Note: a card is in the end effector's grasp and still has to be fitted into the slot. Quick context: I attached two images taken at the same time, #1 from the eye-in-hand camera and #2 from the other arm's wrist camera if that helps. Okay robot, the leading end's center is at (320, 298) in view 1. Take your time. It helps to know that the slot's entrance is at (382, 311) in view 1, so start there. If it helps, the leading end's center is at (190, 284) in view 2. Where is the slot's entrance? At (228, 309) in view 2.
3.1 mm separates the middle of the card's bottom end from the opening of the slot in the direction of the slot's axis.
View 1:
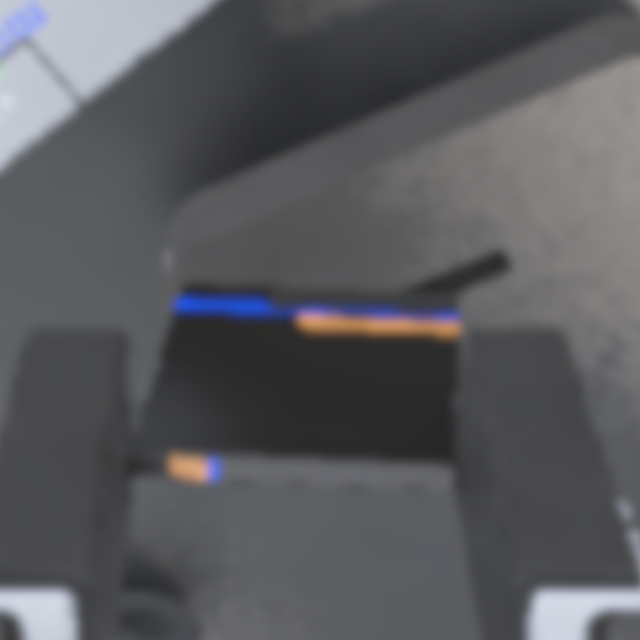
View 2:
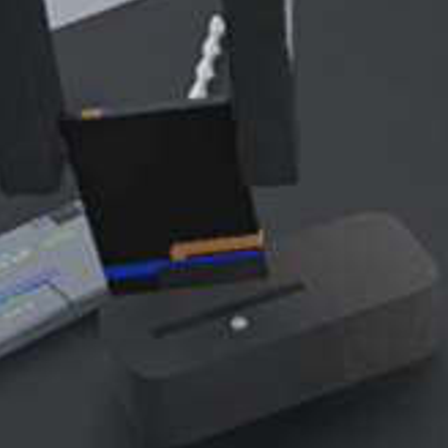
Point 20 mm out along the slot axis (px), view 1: (393, 410)
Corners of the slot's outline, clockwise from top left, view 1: (252, 352), (503, 246), (514, 270), (263, 374)
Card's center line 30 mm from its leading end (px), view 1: (291, 459)
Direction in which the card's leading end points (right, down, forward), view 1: [0.10, -0.40, 0.91]
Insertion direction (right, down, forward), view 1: [0.01, -0.39, 0.92]
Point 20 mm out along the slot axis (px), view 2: (214, 202)
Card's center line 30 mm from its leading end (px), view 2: (146, 119)
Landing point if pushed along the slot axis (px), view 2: (192, 300)
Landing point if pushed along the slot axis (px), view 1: (319, 284)
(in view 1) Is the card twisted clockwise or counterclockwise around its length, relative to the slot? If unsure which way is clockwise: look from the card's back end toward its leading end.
Clockwise
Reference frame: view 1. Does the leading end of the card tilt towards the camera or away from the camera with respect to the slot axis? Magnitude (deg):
0°
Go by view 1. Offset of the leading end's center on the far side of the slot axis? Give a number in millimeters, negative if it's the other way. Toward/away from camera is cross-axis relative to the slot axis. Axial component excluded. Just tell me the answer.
-3.1
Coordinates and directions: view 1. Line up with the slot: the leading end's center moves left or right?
Right
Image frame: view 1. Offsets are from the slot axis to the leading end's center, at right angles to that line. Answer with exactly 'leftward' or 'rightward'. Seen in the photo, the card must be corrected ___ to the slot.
rightward
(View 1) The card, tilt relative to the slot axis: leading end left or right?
Right
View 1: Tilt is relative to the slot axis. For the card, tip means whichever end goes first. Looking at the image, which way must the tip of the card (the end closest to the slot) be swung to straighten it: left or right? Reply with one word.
left
